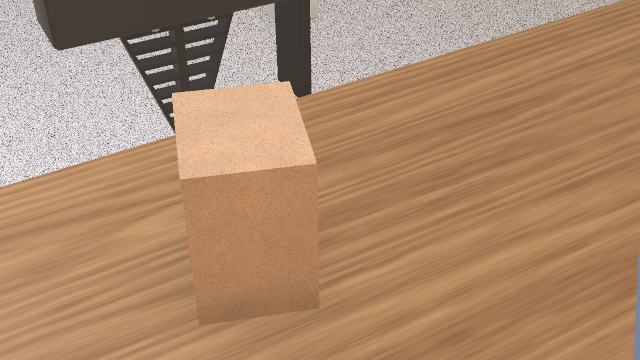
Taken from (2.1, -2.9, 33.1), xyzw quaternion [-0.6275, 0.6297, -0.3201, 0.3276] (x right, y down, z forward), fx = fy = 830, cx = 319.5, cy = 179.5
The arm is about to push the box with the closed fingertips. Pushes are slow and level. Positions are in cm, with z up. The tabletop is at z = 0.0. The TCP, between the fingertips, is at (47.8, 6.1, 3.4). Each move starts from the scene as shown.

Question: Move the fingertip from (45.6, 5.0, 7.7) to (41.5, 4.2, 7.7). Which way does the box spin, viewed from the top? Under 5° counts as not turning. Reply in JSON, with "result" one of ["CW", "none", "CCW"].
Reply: {"result": "CCW"}

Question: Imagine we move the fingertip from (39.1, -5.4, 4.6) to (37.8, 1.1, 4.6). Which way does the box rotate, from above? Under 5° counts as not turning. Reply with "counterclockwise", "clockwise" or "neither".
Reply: clockwise
